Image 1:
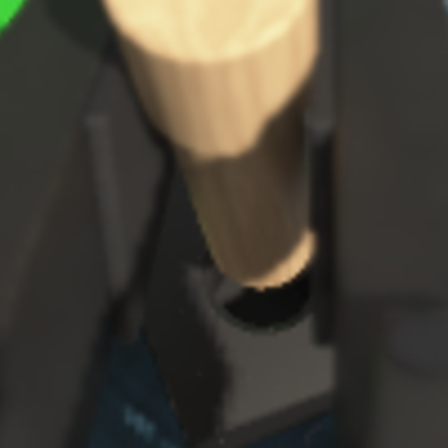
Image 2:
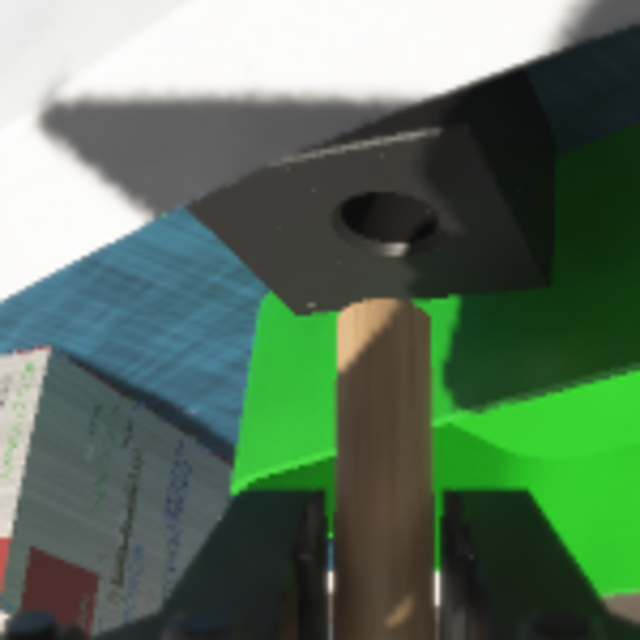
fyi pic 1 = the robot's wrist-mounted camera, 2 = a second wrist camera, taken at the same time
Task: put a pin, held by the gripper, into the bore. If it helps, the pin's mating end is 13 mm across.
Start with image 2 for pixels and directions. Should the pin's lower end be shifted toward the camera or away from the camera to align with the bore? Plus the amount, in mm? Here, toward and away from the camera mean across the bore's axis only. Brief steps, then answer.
Image 2: tip at [384, 321], bore at [389, 225]
Image 1: tip at [260, 238], bore at [263, 275]
Let g be the gap along the axis, d the offset away from image 2's camera, and s the offset to the right in image 2
s ≈ 0.8 mm
In image 2 it looks 13.4 mm out along the axis: 0.83 g + 0.55 d = 13.4
In image 1 it looks 4.6 mm out along the axis: 0.27 g + 0.96 d - 0.04 s = 4.6
Solving: g = 15.9 mm, d = 0.3 mm
=> Toward, 0.3 mm

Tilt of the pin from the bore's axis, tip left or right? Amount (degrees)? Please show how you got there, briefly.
Tip at [384, 321]
30 mm back along its center line: [384, 530]
If it were straight, that would be at [361, 528]
The difference has a component of 22.3 px right
At about 7.8 px/mm, that's 22.3 / 7.8 = 2.9 mm
Its tail end leans asin(2.9 / 30) = 6° that way, so its tip points left
=> Left, 6 degrees
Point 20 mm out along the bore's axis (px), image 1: [268, 231]
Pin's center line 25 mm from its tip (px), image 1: [245, 164]
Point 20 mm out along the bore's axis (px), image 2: [375, 346]
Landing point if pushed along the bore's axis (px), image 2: [394, 227]
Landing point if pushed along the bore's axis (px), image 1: [257, 272]
